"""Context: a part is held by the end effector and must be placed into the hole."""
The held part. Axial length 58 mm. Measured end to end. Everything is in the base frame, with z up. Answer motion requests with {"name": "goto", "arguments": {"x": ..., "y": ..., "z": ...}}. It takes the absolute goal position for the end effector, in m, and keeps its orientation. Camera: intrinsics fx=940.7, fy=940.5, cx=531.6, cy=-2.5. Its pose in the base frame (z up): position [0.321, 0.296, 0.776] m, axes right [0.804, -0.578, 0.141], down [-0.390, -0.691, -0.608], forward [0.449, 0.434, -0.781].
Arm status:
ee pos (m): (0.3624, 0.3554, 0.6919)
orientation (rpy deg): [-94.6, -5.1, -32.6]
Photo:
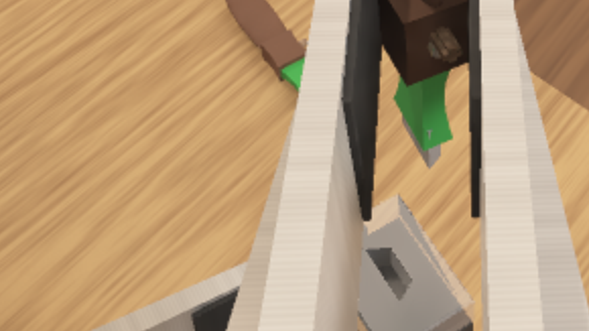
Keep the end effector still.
{"name": "goto", "arguments": {"x": 0.3624, "y": 0.3554, "z": 0.6919}}
